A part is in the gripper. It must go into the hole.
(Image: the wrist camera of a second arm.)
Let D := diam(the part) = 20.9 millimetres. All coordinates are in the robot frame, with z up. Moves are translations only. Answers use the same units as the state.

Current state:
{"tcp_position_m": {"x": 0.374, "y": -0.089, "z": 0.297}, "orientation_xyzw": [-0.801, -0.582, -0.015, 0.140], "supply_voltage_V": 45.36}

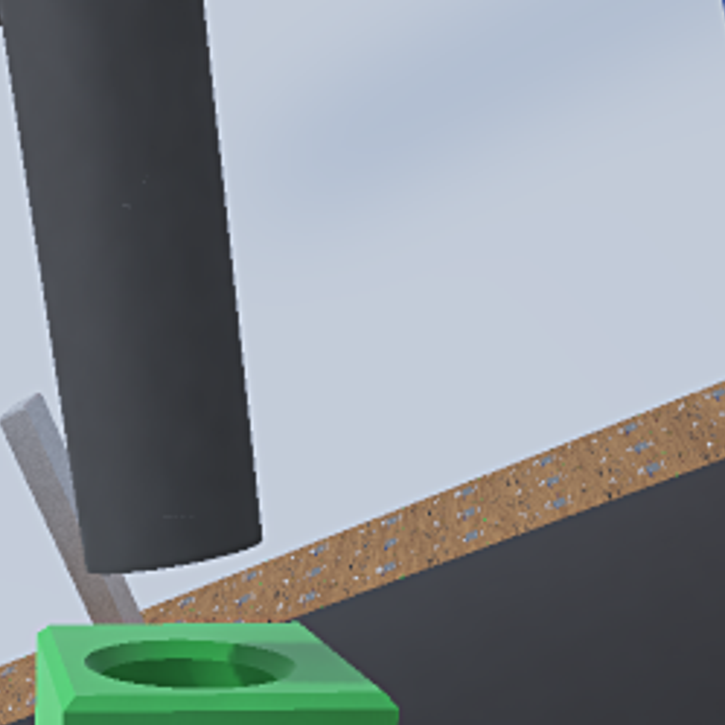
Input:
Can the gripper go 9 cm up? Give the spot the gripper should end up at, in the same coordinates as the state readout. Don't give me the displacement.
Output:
{"x": 0.374, "y": -0.089, "z": 0.387}
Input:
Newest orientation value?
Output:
[-0.801, -0.582, -0.015, 0.140]
